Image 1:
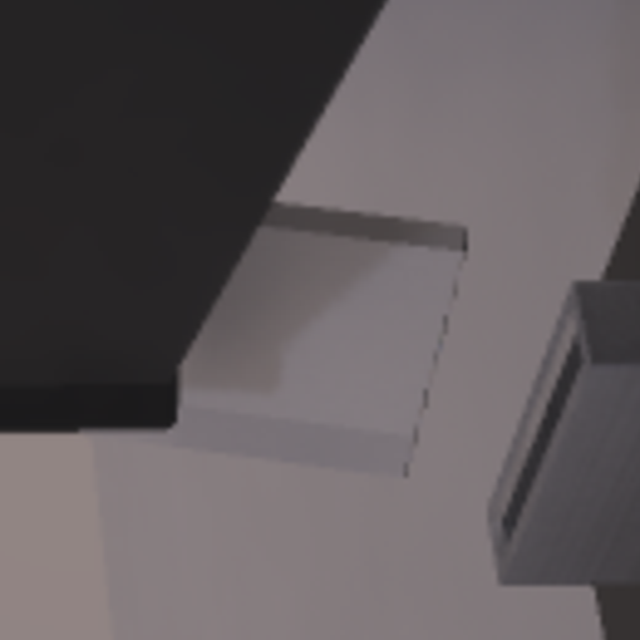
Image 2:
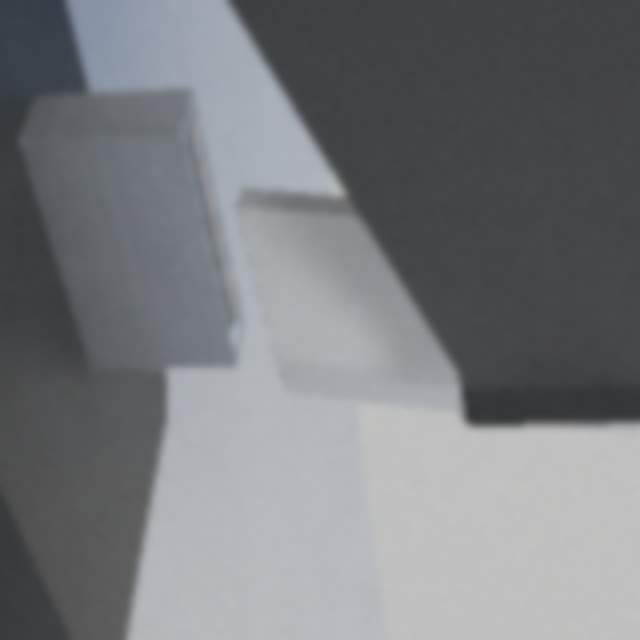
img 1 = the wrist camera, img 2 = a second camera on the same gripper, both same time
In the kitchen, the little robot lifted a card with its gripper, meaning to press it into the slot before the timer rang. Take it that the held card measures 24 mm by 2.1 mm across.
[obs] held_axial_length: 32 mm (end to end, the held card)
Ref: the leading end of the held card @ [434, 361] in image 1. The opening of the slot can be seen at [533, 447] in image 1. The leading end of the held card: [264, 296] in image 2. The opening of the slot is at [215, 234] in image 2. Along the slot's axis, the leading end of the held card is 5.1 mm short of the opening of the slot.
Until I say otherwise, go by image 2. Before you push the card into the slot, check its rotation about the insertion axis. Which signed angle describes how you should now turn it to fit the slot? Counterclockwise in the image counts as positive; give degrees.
-5°
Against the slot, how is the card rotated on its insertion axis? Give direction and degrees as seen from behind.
Anticlockwise 5°
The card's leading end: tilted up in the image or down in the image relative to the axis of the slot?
up
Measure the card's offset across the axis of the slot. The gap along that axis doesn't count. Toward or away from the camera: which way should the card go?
Away from the camera
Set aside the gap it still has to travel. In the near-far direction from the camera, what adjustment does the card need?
Move it farther from the camera.
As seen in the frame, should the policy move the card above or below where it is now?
Above
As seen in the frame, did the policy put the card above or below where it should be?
Below
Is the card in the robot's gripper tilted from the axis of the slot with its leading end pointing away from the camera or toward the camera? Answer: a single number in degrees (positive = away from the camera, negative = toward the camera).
8
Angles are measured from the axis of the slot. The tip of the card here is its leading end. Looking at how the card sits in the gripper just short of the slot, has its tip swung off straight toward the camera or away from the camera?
Its tip has swung 8° away from the camera.
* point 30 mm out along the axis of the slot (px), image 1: [53, 458]
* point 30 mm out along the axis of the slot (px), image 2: [559, 224]
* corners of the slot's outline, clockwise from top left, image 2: [193, 115], [239, 322], [235, 342], [188, 134]
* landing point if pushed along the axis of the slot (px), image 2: [204, 298]
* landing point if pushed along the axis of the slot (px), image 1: [513, 359]
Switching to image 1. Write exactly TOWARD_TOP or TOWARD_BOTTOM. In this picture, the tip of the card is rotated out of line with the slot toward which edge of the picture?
TOWARD_BOTTOM
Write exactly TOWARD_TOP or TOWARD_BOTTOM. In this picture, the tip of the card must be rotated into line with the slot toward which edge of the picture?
TOWARD_TOP
